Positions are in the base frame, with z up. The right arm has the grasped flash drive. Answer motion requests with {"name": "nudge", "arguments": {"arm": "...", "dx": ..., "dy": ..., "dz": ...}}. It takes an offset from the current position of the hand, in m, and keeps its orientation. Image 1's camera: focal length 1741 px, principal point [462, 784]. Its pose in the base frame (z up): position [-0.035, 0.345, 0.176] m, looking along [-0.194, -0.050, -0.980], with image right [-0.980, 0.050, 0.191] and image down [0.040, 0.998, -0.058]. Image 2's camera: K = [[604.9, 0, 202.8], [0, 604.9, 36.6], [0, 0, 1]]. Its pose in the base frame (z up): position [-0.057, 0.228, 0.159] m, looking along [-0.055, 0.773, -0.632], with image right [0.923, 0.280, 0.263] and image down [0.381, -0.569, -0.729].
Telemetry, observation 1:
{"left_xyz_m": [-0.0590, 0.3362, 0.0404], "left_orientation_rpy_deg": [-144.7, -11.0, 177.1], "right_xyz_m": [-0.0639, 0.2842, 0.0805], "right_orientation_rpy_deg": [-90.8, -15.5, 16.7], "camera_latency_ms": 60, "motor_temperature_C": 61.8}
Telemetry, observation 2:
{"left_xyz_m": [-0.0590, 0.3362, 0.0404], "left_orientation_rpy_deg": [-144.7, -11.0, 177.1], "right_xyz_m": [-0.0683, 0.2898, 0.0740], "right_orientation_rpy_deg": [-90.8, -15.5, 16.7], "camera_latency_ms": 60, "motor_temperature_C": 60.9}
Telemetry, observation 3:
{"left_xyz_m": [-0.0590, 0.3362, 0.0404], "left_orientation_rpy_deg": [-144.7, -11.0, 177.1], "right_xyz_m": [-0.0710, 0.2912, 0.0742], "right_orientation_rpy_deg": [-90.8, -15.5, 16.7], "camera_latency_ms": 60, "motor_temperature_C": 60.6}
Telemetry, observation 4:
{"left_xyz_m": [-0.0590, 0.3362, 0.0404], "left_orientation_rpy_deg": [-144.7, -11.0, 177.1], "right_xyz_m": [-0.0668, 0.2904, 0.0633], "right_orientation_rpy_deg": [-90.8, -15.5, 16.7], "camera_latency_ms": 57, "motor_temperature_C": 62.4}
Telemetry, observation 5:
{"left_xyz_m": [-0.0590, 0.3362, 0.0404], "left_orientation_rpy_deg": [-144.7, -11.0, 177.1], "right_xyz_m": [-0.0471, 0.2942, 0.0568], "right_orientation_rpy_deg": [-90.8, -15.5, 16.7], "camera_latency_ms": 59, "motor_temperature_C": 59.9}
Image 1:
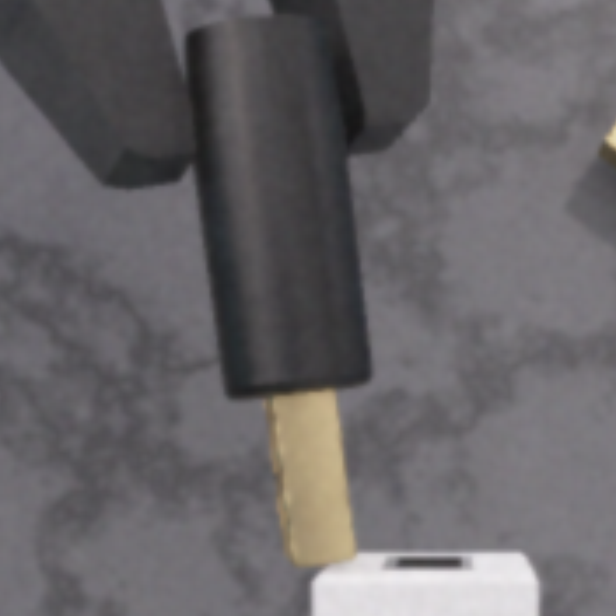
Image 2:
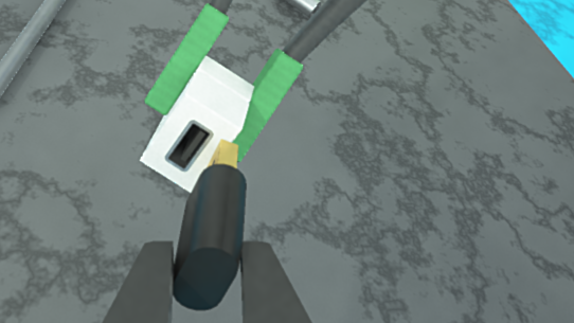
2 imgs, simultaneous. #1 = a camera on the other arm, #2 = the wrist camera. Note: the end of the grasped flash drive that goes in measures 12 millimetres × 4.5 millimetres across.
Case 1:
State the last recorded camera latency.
59 ms

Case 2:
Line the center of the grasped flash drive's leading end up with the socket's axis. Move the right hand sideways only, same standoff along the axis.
{"name": "nudge", "arguments": {"arm": "right", "dx": -0.0081, "dy": 0.0000, "dz": 0.0000}}
